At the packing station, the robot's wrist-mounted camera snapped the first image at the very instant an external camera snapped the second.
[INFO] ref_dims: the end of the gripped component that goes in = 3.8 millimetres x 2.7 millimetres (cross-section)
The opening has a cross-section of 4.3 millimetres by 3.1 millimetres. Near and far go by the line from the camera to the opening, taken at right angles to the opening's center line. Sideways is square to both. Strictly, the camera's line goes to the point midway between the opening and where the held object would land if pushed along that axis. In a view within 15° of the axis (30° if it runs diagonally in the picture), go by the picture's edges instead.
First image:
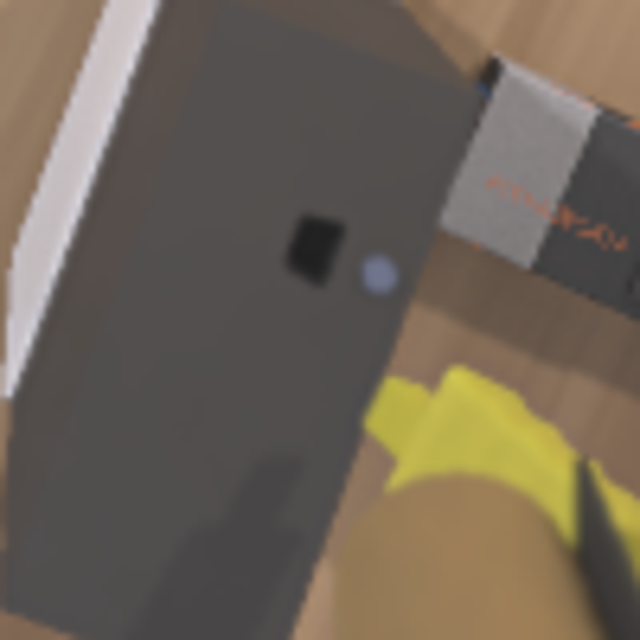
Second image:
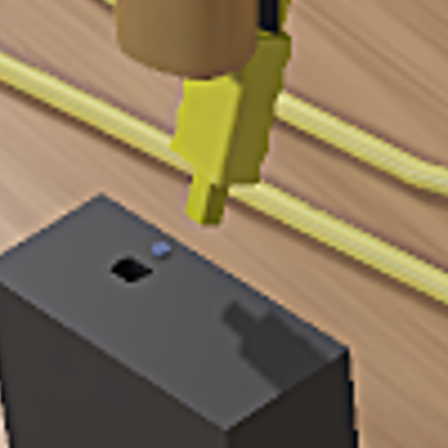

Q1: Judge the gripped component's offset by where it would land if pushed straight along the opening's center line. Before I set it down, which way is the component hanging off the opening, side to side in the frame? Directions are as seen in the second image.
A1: Right
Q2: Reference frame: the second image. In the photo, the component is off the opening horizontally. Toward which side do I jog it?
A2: The left side
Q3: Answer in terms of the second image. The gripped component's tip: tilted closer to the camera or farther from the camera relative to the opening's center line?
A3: Closer
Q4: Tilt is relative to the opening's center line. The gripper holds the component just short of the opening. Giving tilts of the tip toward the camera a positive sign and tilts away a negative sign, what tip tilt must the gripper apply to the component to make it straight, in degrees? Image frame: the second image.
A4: -14°
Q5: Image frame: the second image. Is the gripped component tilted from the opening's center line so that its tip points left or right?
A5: Left
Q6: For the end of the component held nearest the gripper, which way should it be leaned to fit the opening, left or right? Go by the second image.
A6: left
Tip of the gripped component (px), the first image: (391, 407)
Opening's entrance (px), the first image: (314, 249)
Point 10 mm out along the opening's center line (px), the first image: (334, 300)
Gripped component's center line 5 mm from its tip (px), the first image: (435, 451)
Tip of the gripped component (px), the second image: (202, 218)
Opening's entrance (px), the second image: (130, 270)
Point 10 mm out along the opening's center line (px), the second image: (120, 196)
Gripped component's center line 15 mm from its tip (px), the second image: (232, 89)
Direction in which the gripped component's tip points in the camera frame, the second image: [-0.27, 0.86, 0.44]
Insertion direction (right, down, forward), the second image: [0.01, 0.72, 0.70]
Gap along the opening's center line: 6.4 mm
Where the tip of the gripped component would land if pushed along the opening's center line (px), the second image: (207, 265)
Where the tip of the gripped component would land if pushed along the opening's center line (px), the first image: (375, 369)
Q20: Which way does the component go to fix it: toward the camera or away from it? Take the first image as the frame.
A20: Toward the camera, 8.2 mm.
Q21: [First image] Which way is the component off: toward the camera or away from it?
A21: Away from the camera, 8.2 mm.
